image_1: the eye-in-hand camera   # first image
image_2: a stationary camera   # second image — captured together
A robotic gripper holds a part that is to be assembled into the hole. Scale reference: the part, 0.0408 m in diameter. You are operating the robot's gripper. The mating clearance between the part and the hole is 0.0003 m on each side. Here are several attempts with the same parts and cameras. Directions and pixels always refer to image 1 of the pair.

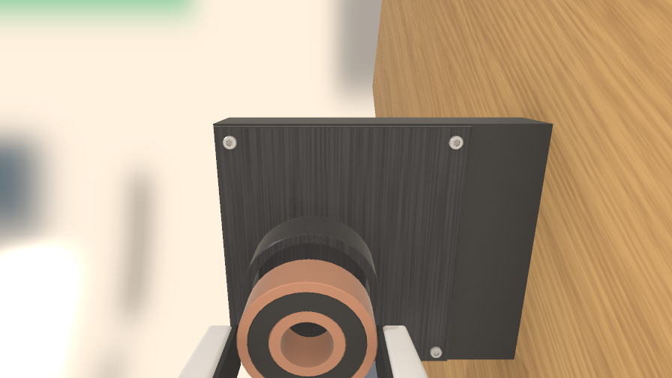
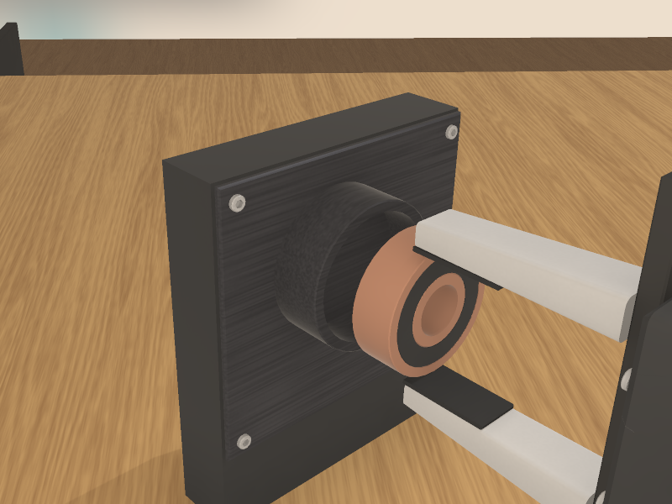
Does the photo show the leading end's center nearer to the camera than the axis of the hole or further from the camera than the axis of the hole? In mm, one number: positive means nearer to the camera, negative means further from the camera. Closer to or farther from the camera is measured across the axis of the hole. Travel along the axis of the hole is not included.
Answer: 0.0
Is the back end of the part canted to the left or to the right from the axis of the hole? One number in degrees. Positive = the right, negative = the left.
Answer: 0
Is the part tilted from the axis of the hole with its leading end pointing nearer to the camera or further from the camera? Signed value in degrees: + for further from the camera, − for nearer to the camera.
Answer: 0

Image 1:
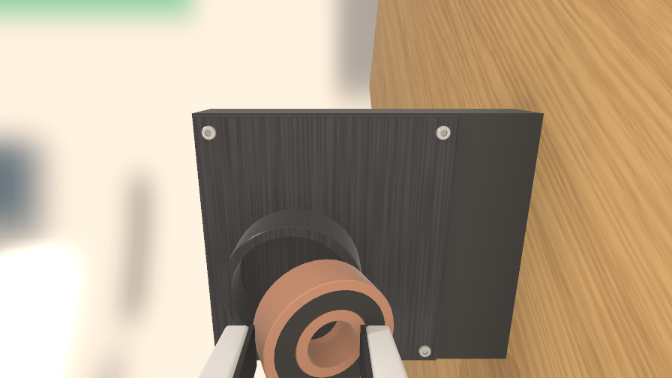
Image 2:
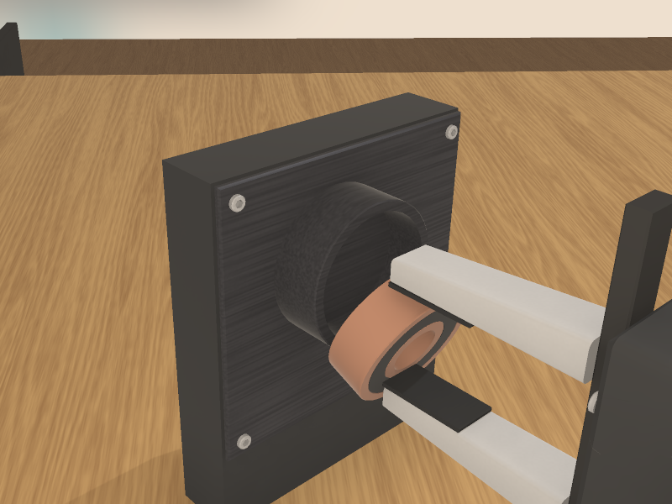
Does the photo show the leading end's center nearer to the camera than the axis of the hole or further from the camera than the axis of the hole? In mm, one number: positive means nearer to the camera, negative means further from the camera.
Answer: -3.2
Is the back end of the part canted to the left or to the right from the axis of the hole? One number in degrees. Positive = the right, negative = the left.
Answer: 22
